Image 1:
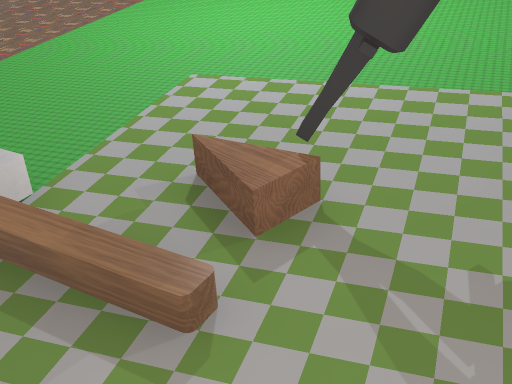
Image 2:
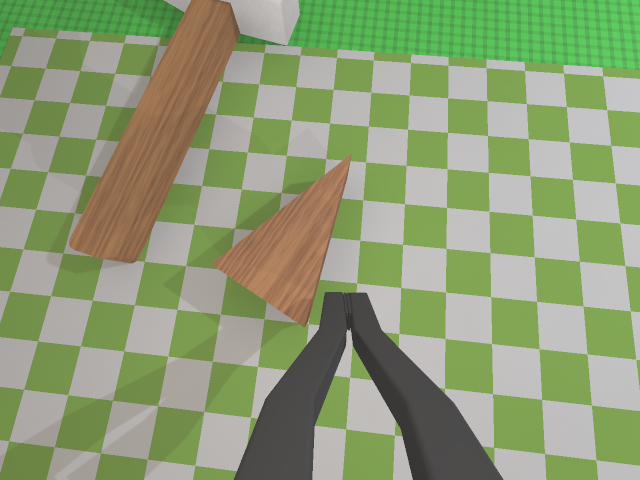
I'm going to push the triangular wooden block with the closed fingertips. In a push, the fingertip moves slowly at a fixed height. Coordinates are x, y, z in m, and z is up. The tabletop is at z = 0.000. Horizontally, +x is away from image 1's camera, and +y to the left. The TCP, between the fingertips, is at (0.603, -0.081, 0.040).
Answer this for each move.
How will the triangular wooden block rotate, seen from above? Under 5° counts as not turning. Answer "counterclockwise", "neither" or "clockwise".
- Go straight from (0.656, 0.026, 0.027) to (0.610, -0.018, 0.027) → neither
